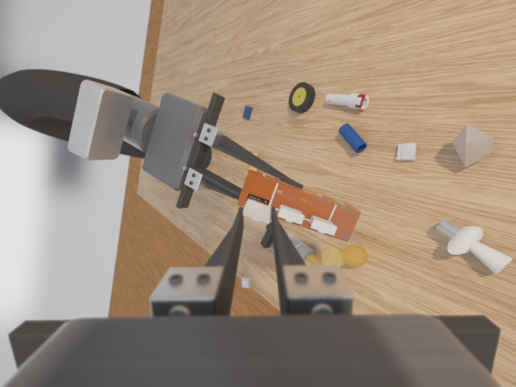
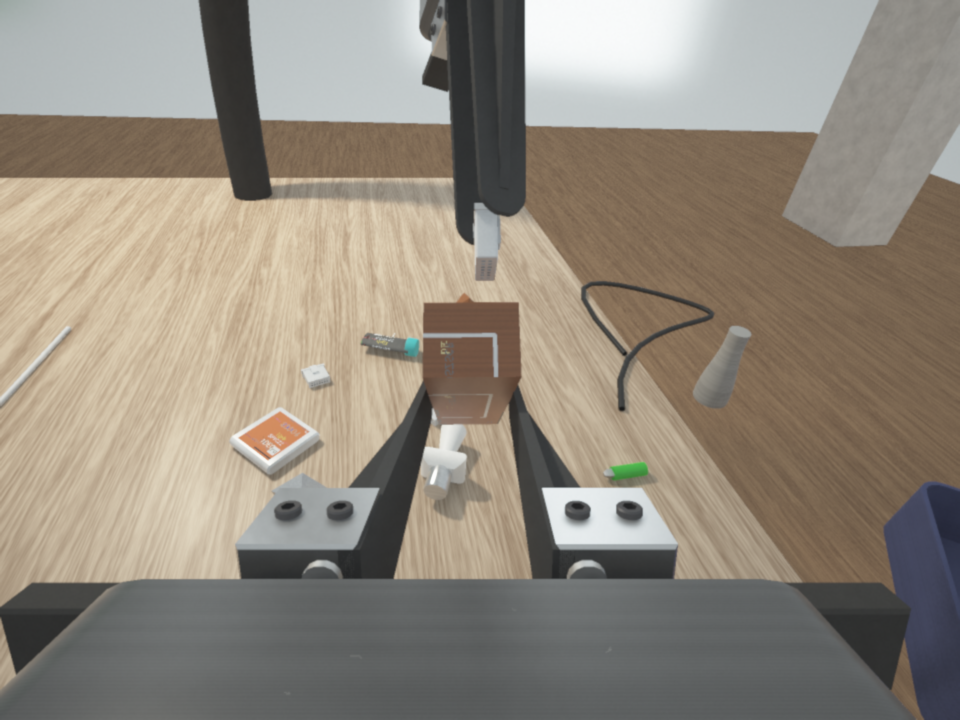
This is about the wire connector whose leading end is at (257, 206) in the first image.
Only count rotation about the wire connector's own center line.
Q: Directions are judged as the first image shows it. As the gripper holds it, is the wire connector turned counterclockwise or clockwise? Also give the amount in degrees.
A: 21 deg clockwise

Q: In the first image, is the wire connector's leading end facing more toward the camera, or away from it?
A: away

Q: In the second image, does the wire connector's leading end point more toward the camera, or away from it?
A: toward
